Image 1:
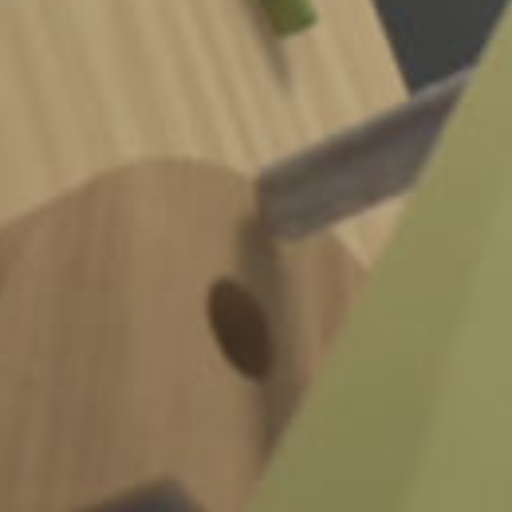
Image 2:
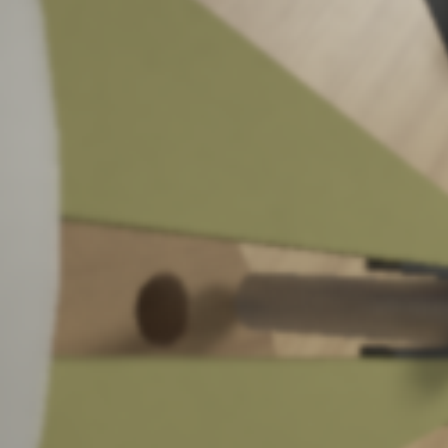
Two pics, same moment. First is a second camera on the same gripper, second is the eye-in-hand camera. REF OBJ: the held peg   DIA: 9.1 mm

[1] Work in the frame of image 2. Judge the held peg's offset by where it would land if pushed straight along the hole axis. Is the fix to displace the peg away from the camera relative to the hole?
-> No
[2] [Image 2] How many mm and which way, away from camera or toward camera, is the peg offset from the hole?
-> 16.1 mm away from the camera.
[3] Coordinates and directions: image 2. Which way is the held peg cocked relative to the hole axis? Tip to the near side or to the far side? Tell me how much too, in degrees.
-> 0 deg
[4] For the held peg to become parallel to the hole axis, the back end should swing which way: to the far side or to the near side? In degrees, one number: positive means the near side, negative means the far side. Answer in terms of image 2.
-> 0
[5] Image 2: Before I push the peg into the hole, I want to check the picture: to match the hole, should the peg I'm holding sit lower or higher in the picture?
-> lower
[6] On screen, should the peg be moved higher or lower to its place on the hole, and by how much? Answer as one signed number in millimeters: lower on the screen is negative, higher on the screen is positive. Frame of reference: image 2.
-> -1.6 mm
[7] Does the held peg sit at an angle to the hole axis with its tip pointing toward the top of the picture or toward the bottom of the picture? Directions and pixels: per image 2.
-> up
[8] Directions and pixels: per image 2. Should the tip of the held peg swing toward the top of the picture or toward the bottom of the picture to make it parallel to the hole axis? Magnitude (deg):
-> down, 2 deg
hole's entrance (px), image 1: (243, 327)
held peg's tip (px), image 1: (274, 206)
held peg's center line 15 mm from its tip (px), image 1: (392, 152)
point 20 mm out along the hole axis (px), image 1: (412, 245)
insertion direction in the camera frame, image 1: [-0.86, 0.44, 0.26]
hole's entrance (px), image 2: (164, 310)
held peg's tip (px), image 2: (250, 300)
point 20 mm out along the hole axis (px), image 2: (273, 312)
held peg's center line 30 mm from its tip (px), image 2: (414, 311)
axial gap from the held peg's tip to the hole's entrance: 2.1 mm
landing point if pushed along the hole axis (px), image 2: (239, 300)
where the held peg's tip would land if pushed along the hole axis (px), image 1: (258, 214)
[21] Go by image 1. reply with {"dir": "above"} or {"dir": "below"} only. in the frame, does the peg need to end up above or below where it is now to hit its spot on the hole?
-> {"dir": "below"}
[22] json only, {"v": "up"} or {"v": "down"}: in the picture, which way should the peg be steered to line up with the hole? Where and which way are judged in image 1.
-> {"v": "down"}
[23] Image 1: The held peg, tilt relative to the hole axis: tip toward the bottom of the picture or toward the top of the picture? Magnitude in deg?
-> up, 2 deg
